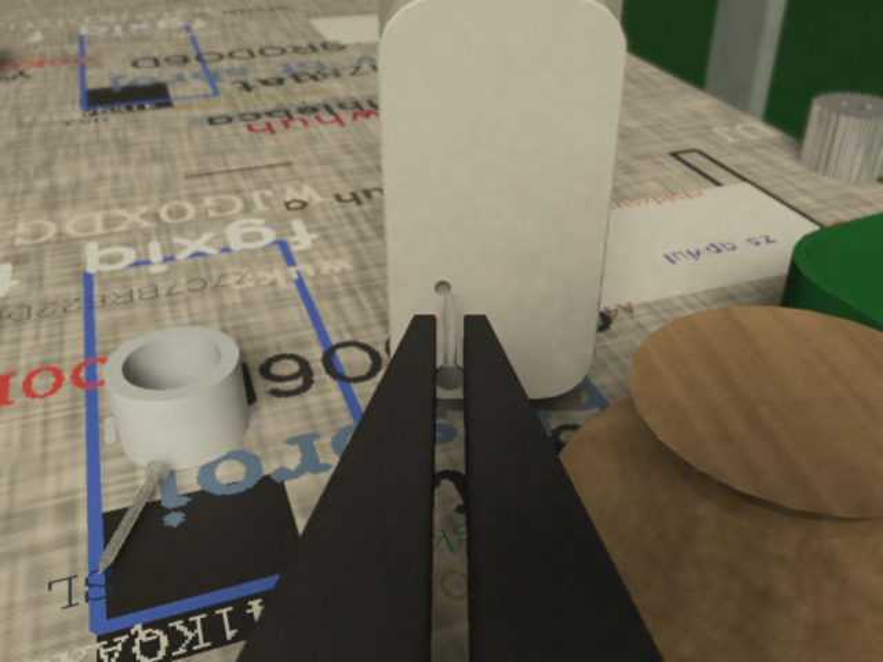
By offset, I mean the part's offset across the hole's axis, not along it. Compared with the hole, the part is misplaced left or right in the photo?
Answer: Right
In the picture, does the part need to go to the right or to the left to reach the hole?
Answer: It needs to go to the left.
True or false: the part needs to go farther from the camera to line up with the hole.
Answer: True
